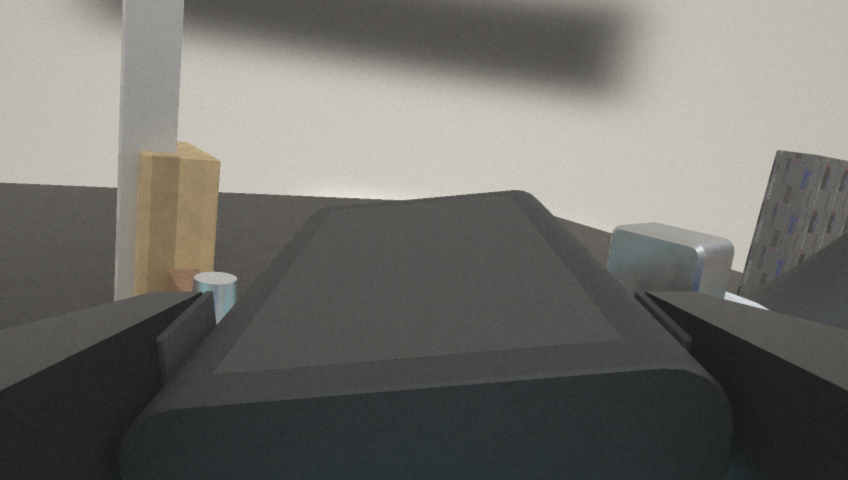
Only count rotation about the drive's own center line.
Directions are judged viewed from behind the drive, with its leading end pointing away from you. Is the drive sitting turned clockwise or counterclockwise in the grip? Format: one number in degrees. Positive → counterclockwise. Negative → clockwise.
5
